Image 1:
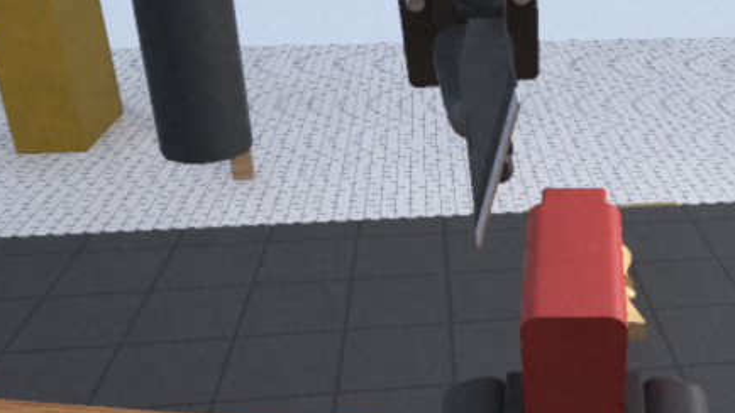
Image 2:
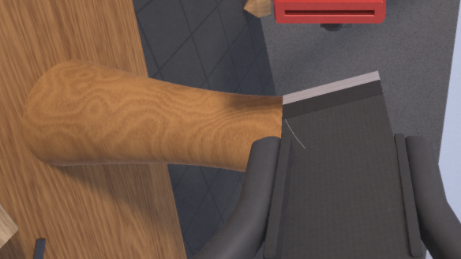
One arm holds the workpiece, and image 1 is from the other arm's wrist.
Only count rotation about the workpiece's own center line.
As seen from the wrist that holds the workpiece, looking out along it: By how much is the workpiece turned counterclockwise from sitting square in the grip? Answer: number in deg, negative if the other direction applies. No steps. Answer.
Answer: 15
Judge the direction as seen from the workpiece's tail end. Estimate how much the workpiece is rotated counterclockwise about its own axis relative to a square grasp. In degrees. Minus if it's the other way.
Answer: 15
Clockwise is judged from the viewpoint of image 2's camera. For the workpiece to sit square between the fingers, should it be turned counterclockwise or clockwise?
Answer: clockwise
